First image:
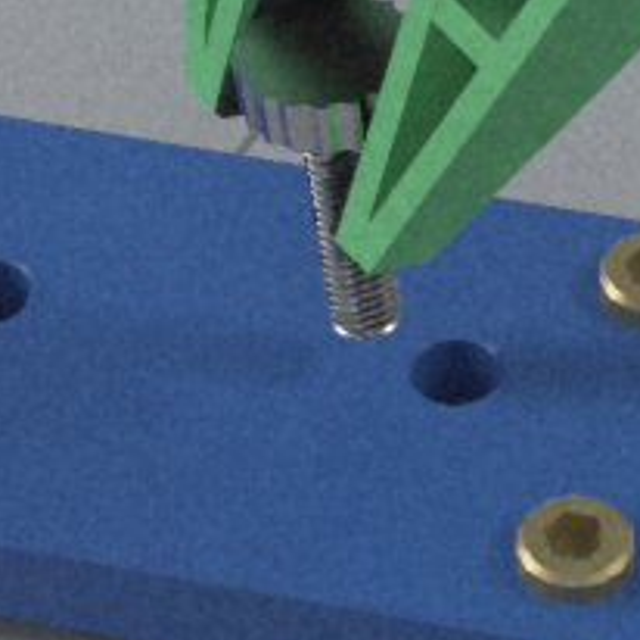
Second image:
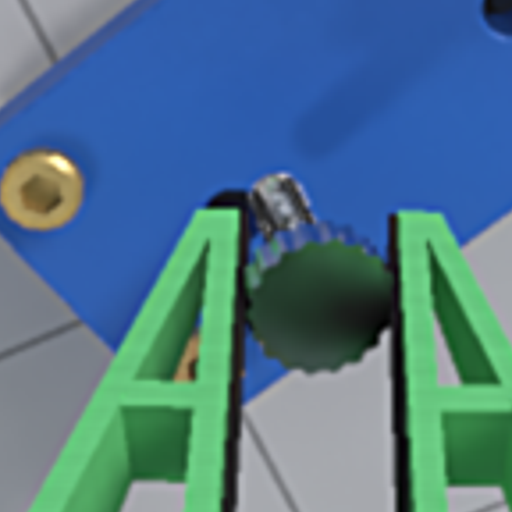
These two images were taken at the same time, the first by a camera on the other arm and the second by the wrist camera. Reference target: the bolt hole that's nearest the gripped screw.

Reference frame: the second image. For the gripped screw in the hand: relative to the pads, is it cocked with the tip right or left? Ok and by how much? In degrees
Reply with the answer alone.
11° left

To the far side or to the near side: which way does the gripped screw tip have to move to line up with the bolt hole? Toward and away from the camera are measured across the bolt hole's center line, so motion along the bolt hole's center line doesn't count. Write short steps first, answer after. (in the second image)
The second image: tip at (275, 196), bolt hole at (233, 219)
The first image: tip at (366, 316), bolt hole at (455, 369)
Let g be the gap along the axis, d the offset away from the second image's camera, and s the offset to the right in the second image
s ≈ 3.3 mm
In the second image it looks -1.4 mm out along the axis: 0.4 g + 0.91 d - 0.03 s = -1.4
In the first image it looks 3.0 mm out along the axis: 0.67 g + 0.48 d + 0.57 s = 3.0
Solving: g = 3.9 mm, d = -3.2 mm
Final answer: far side

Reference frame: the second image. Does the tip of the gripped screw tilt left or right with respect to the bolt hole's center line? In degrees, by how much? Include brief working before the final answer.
Tip at (275, 196)
10 mm back along its center line: (299, 253)
If it were straight, that would be at (283, 253)
The difference has a component of 16.2 px right
At about 14.73 px/mm, that's 16.2 / 14.73 = 1.1 mm
Its rear end leans asin(1.1 / 10) = 6° that way, so its tip points left
Final answer: 6° left

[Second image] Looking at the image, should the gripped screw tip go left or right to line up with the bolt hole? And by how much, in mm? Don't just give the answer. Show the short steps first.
Tip at (275, 196), bolt hole at (233, 219)
Gap along the axis ≈ 4.1 mm
Pushed straight in, it lands at (272, 176)
Its miss has a component of 43.0 px right
Scale that way ≈ 12.96 px/mm
Offset = 43.0 / 12.96 = 3.3 mm
Final answer: 3.3 mm left
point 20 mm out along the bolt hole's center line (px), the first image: (442, 102)
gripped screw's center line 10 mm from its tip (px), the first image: (345, 172)
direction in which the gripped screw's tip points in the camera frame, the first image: [0.05, 0.69, 0.72]
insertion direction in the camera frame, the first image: [-0.02, 0.62, 0.78]
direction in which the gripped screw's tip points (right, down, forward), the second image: [-0.17, -0.36, 0.92]
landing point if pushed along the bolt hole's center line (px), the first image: (370, 367)

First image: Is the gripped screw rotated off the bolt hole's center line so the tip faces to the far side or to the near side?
near side

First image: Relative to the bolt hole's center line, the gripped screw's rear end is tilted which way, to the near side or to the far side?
far side
